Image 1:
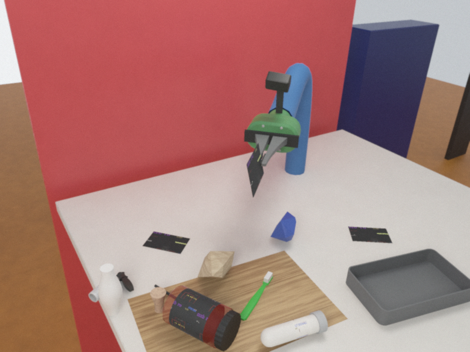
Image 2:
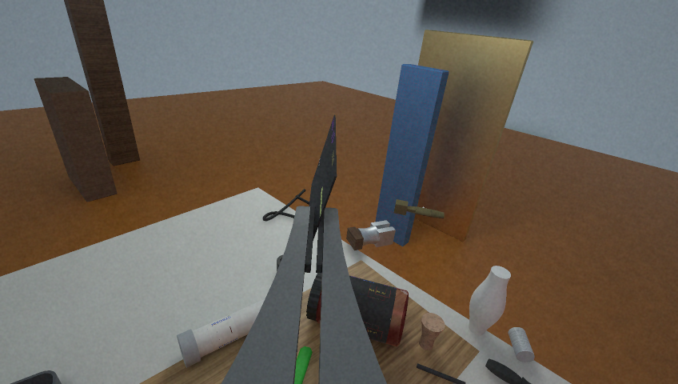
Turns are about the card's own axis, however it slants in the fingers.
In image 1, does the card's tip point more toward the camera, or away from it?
toward
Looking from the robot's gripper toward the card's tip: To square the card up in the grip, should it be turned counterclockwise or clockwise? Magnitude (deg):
counterclockwise, 13 degrees
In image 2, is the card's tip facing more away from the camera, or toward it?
away
